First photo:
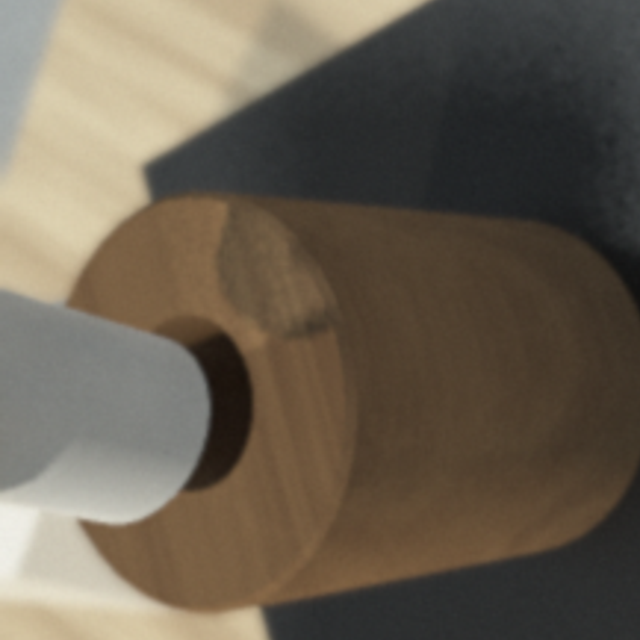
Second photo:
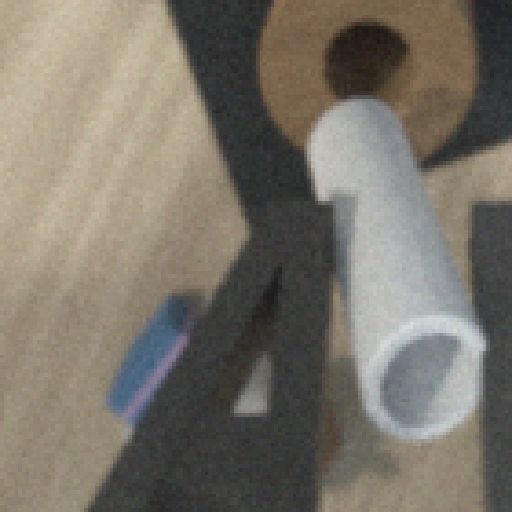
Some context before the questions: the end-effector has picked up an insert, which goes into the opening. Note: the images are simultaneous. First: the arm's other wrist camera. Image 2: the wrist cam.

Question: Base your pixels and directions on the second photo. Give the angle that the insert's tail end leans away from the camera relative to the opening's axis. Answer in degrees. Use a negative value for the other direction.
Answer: 3
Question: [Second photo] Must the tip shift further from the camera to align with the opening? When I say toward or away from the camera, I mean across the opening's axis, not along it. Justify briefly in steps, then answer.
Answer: The second photo: tip at (356, 144), opening at (368, 66)
The first photo: tip at (132, 428), opening at (188, 403)
Let g be the gap along the axis, d the offset away from the second photo's camera, and s the offset to the right in the second photo
s ≈ -0.5 mm
In the second photo it looks 6.5 mm out along the axis: 0.45 g + 0.9 d = 6.5
In the first photo it looks 2.4 mm out along the axis: 0.75 g - 0.65 d - 0.09 s = 2.4
Solving: g = 6.6 mm, d = 3.9 mm
Final answer: no
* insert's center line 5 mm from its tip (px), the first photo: (41, 406)
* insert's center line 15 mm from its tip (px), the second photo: (394, 268)
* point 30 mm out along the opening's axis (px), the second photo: (350, 286)
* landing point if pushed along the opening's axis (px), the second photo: (360, 106)
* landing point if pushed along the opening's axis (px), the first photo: (245, 421)
